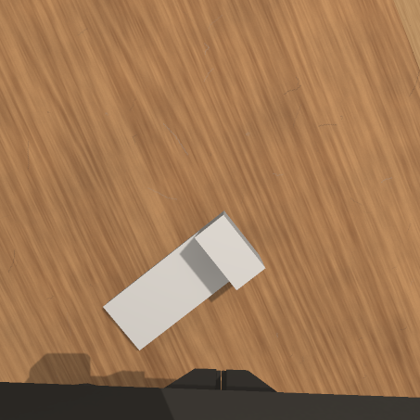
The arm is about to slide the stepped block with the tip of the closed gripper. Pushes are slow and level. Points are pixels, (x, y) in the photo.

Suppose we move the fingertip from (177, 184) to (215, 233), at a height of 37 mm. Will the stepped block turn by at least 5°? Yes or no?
Yes
